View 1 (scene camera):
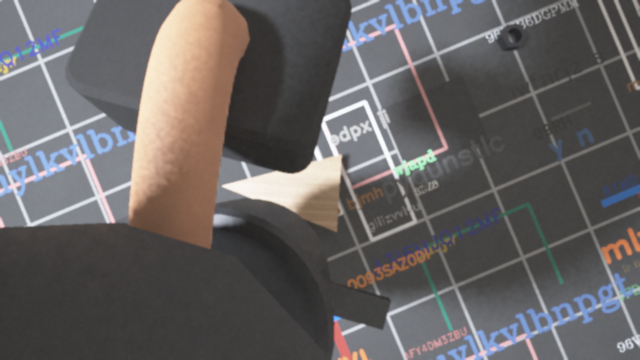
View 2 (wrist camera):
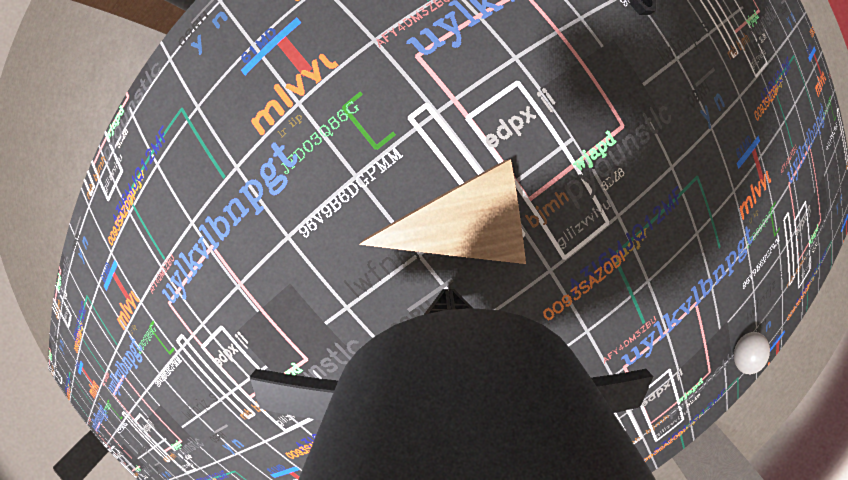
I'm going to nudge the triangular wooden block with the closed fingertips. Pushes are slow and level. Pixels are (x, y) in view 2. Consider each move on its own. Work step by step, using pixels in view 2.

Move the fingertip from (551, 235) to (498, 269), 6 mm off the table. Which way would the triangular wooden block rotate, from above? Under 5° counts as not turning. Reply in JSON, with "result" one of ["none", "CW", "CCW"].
Center of mass: (465, 221)
Looking along the push, its line passes 32 mm left of the center of mass.
Pushing on the left turns it clockwise.
Answer: {"result": "CW"}

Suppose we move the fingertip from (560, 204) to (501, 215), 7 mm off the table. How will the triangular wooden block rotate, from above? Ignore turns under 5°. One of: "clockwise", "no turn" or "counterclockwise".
Center of mass: (465, 221)
The line of the push goes through the center of mass.
That leaves almost no lever to turn it.
Answer: no turn
